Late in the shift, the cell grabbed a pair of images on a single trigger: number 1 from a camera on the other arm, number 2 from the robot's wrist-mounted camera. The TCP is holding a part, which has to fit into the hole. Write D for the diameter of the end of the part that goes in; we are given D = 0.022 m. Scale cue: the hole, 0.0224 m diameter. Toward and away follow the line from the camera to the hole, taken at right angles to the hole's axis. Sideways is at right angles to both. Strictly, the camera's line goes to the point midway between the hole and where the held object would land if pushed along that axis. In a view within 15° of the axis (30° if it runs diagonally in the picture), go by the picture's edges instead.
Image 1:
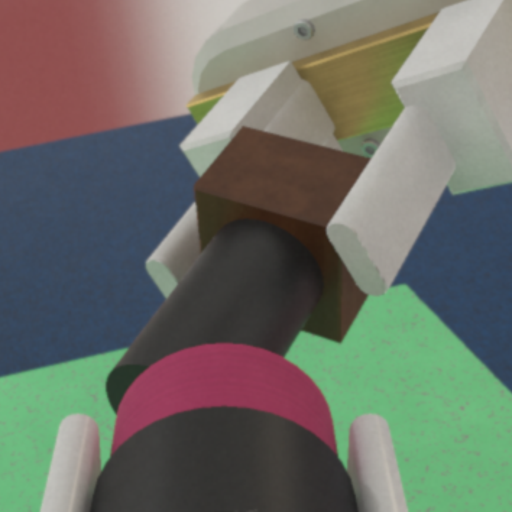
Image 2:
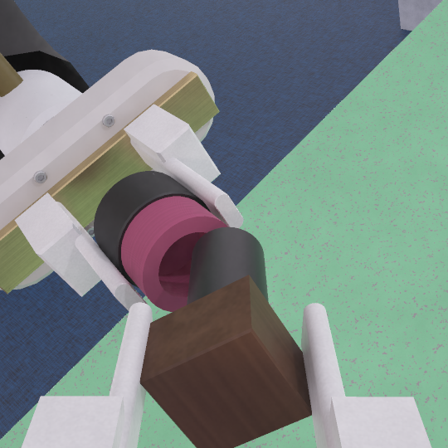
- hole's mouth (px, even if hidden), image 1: (224, 436)
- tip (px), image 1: (165, 416)
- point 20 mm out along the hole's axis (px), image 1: (224, 360)
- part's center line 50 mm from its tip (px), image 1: (297, 223)
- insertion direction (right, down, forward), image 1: [0.00, 0.43, -0.91]
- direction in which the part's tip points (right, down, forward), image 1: [-0.46, 0.59, -0.66]
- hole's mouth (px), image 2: (191, 265)
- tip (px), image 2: (228, 258)
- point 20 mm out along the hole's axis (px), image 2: (225, 297)
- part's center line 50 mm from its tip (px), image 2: (227, 376)
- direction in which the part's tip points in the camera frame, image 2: [0.00, -0.45, 0.89]
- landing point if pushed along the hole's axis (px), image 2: (216, 248)
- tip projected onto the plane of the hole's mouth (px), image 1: (162, 445)
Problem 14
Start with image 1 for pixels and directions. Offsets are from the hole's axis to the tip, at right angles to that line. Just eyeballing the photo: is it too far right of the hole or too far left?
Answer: It's too far left.
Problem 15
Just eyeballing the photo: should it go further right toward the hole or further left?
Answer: It should go further right.
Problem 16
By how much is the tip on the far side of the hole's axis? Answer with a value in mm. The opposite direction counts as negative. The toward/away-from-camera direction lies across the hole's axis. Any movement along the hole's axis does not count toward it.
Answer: +2.1
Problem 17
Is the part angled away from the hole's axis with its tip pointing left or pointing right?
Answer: left
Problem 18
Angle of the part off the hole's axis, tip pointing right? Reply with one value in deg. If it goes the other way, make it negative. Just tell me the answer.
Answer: -27
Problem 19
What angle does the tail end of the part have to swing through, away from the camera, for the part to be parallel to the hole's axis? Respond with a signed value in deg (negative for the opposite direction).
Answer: +18
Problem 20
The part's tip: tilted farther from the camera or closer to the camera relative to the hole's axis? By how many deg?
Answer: farther, 18°
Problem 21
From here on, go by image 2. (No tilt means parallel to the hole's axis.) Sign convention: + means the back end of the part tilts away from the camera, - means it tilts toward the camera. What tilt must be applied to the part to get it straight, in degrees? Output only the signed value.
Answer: +20
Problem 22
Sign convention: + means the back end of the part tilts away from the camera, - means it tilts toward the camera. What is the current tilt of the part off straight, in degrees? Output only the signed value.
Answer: -20
